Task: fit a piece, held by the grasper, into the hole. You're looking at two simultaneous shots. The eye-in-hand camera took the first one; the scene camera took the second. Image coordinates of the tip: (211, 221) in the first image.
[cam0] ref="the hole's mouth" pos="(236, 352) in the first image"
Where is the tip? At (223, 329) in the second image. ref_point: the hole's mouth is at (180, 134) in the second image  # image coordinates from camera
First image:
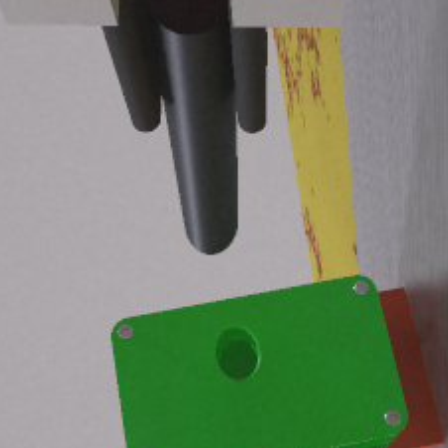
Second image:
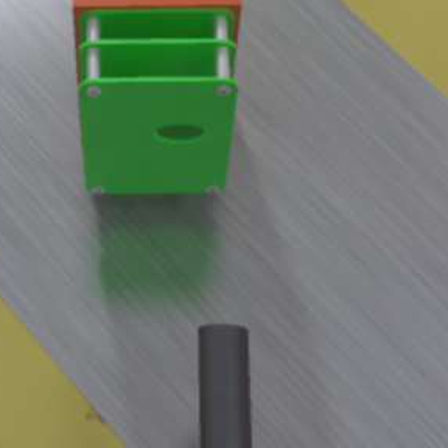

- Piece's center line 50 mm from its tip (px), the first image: (201, 116)
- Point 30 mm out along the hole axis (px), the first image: (232, 326)
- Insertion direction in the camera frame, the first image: [-0.02, 0.31, 0.95]
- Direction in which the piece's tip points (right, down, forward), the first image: [-0.06, 0.30, 0.95]
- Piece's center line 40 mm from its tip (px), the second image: (225, 440)
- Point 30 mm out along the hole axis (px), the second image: (182, 204)
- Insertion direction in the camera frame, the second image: [0.02, -0.87, 0.50]
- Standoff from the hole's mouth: 79.8 mm
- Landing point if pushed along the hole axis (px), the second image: (214, 133)
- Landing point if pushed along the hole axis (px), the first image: (229, 317)

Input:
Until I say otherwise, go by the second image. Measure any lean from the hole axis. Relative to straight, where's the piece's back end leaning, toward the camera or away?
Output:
It's leaning away from the camera.

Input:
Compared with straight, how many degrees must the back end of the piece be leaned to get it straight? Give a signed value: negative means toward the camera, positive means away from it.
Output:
-2.2°

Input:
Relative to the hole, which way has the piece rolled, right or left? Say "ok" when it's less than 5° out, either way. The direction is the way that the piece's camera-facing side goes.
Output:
Right

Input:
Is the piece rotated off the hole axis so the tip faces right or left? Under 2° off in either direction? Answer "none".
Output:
none

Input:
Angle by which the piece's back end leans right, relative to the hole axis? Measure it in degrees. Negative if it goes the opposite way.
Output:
-1.0

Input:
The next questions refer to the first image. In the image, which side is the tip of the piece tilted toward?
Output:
Left

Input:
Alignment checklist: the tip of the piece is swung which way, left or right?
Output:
left
